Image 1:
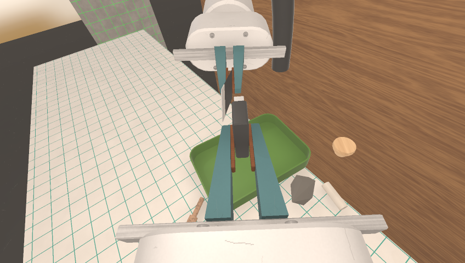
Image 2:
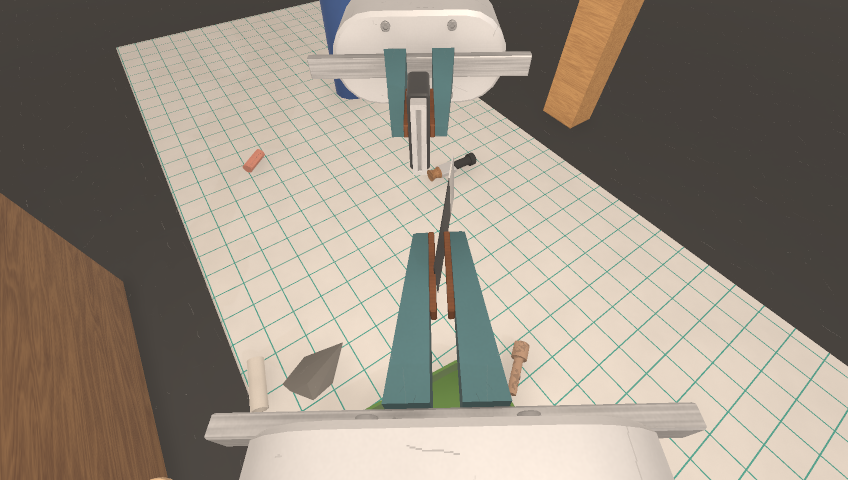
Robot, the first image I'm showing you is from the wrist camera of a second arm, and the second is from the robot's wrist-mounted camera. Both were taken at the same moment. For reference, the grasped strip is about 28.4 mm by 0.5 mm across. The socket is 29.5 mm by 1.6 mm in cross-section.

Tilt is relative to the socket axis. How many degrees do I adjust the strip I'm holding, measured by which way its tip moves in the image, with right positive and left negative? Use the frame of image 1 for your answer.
11°
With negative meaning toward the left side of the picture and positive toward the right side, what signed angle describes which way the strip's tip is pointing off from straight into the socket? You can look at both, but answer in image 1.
-11°
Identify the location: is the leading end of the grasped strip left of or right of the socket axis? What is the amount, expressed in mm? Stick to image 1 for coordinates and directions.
left, 13.1 mm
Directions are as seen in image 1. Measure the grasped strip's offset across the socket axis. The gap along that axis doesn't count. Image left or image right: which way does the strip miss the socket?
Image left
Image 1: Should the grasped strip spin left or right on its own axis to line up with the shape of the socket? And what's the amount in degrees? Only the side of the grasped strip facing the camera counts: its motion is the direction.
left, 3°
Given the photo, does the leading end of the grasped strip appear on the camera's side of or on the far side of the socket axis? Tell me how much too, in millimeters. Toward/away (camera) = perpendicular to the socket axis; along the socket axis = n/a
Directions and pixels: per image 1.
far side, 6.6 mm
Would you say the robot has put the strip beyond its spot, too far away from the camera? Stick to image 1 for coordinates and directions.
Yes
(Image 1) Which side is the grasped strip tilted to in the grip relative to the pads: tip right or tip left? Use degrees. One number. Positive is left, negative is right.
+11
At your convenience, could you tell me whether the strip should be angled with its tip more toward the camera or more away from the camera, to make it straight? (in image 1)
Away
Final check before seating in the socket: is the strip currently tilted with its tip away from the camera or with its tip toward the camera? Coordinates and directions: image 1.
It is tilted with its tip 15° toward the camera.
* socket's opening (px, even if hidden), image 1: [239, 114]
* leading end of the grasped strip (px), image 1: [221, 106]
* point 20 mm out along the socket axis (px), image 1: [238, 95]
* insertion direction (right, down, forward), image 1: [0.02, 0.79, -0.62]
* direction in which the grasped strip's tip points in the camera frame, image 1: [-0.18, 0.60, -0.78]
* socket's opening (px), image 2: [419, 143]
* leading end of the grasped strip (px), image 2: [453, 177]
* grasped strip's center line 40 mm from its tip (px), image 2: [437, 271]
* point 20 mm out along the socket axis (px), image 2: [419, 175]
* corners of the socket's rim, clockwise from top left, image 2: [416, 110], [420, 110], [421, 171], [418, 171]
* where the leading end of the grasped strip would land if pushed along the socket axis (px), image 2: [451, 154]
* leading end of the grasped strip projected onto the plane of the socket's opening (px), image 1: [221, 121]
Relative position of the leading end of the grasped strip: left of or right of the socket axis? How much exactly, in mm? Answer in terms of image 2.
right, 13.2 mm
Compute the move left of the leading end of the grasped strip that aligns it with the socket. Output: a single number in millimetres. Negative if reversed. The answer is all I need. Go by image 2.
+13.2
